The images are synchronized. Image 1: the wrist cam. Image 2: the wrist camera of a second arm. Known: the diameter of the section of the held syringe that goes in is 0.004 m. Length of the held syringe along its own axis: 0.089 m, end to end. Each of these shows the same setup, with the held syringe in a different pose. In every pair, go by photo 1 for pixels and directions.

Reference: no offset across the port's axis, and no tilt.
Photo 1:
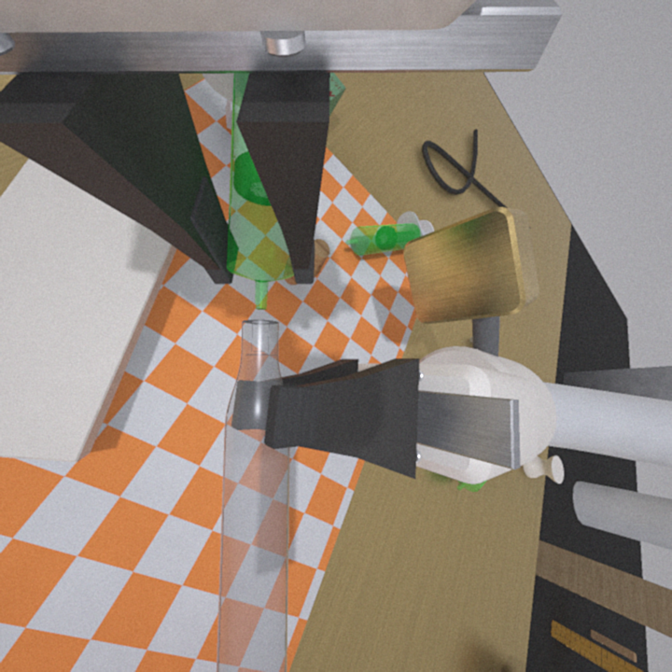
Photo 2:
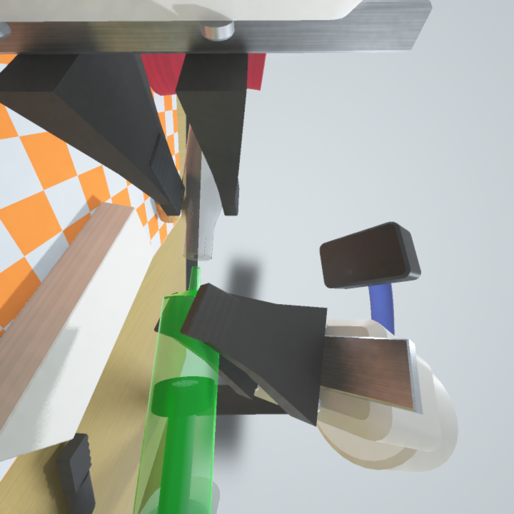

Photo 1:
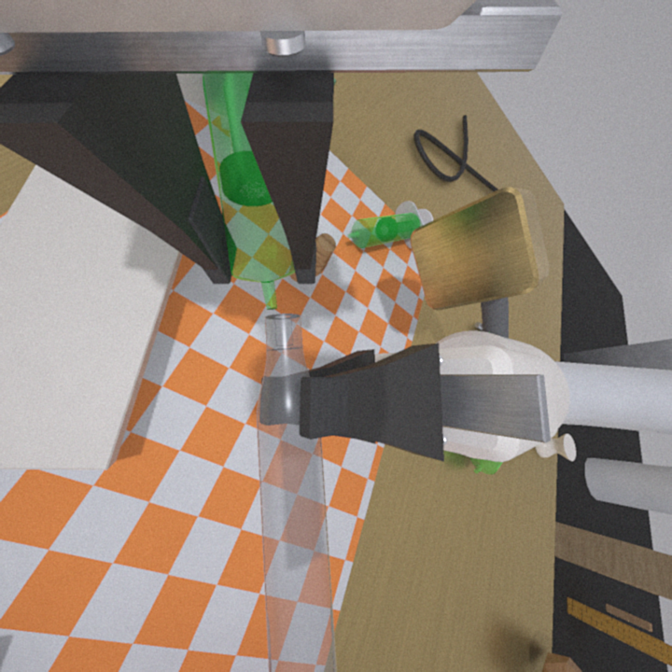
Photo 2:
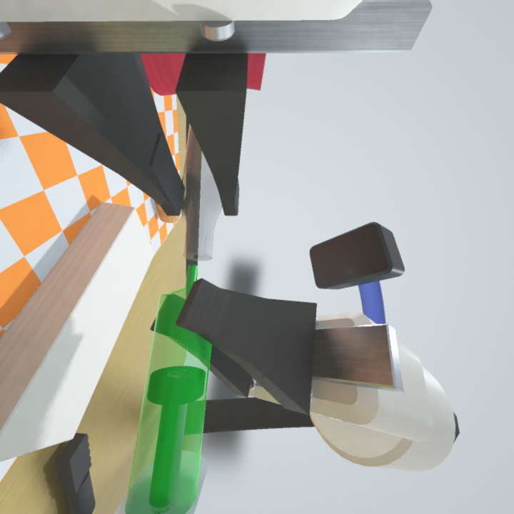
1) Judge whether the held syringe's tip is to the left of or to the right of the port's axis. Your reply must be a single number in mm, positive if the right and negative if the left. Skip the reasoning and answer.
-3.1
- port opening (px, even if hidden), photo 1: (283, 316)
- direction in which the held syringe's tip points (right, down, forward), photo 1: [0.17, 0.98, -0.07]
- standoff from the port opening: 2.7 mm

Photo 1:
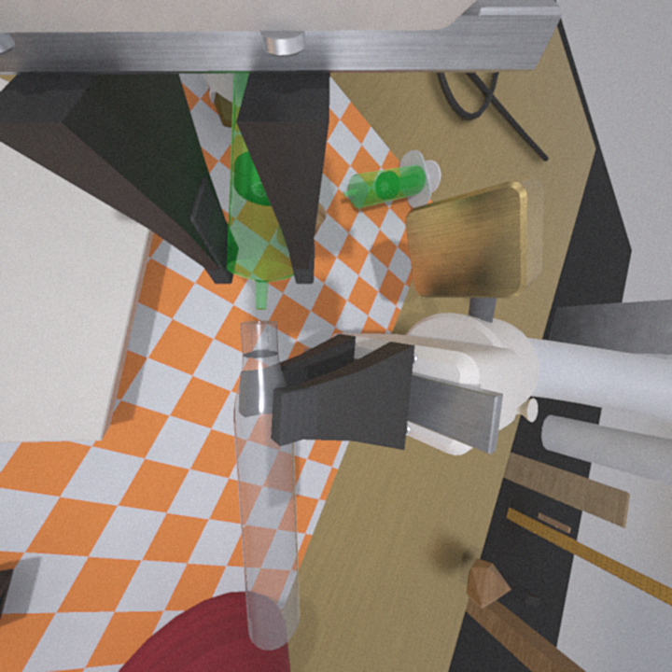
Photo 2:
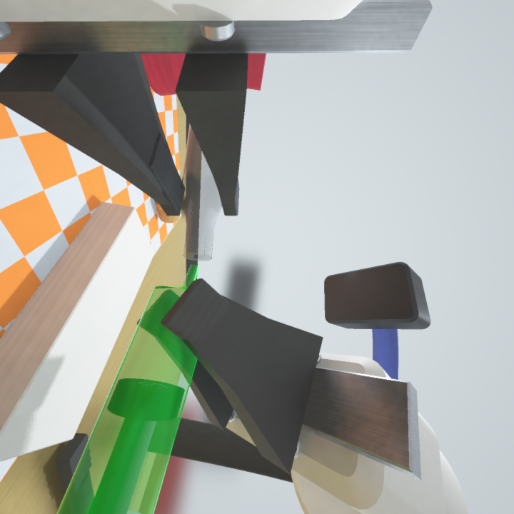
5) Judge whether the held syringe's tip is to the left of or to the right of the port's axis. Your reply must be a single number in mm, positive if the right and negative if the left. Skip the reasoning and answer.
0.8
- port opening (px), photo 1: (259, 322)
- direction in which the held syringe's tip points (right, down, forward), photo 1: [0.00, 1.00, -0.09]
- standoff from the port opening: 4.0 mm
